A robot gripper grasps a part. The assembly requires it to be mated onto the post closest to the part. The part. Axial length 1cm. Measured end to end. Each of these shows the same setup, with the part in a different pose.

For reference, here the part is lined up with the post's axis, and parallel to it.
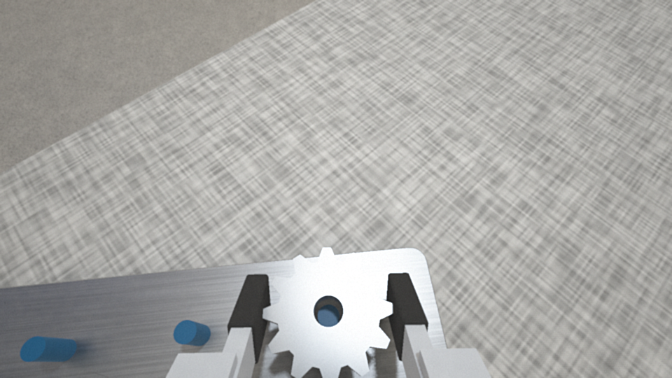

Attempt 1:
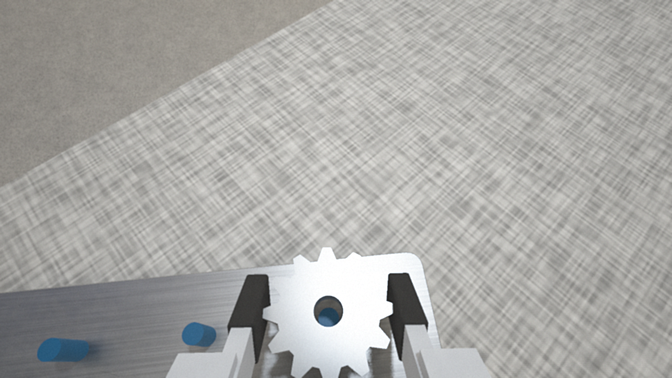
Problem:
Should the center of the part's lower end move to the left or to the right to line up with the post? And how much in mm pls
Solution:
0.0 mm
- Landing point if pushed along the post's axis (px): [328, 318]

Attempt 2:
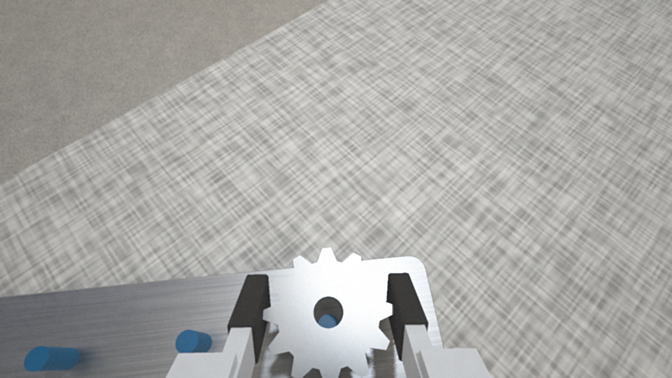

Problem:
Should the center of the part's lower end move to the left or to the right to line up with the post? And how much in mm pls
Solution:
0.0 mm
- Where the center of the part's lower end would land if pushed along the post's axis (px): [328, 317]

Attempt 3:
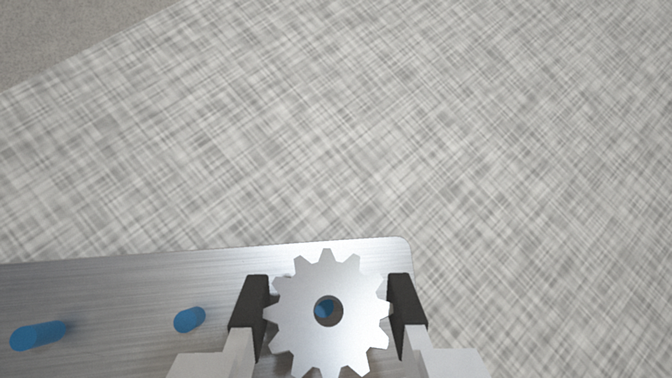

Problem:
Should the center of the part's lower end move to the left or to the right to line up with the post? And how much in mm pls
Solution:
Right, 0.1 mm
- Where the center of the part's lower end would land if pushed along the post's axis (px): [323, 310]

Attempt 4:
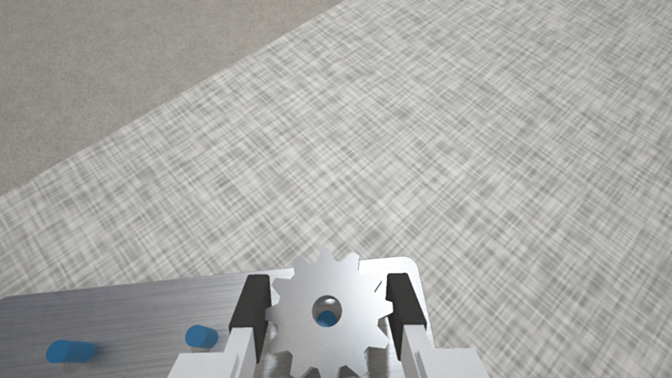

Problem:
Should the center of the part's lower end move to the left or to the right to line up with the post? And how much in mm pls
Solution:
Left, 1.4 mm
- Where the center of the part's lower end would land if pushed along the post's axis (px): [329, 319]

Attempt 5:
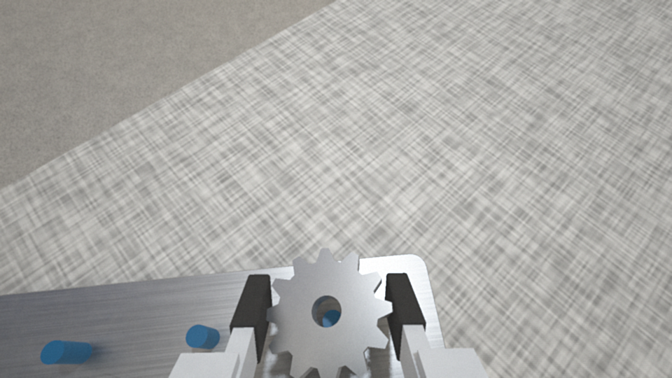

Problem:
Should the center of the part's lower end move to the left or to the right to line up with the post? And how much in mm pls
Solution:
Right, 1.3 mm
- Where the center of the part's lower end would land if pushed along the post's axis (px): [330, 318]

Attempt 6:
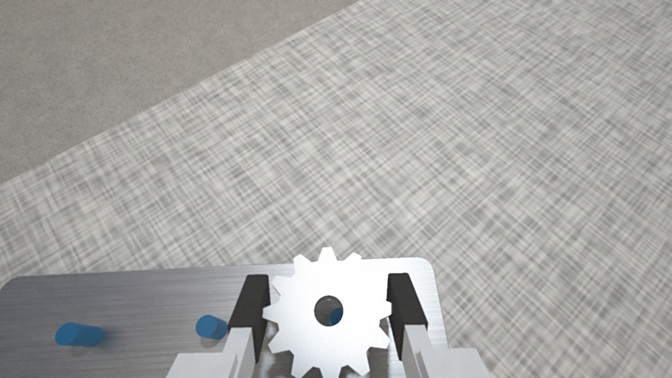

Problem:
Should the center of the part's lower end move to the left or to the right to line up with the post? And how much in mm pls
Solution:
Right, 5.6 mm
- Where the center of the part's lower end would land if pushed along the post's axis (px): [327, 318]

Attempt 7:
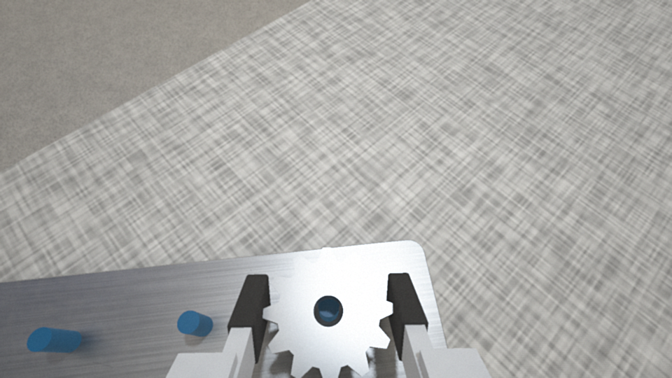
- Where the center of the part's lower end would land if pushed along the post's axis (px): [328, 316]
